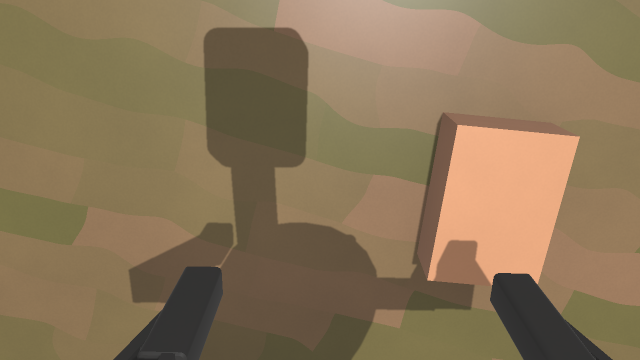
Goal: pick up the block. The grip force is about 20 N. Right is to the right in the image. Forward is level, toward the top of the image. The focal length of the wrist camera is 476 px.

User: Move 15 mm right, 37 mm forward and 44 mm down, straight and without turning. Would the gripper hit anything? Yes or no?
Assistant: Yes
